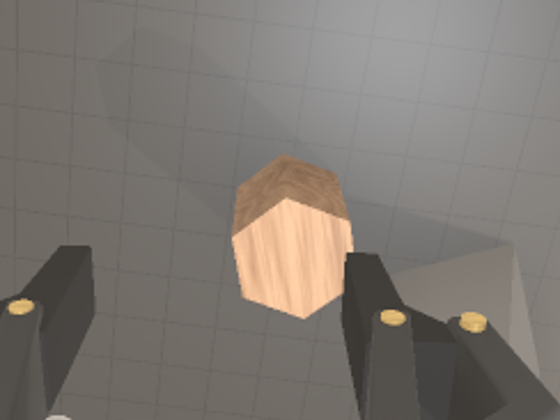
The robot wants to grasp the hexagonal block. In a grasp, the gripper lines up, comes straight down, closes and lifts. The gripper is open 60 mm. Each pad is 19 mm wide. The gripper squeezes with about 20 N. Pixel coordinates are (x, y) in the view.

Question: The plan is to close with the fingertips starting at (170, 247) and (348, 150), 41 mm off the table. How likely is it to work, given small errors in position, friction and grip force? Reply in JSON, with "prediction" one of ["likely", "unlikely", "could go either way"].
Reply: {"prediction": "could go either way"}
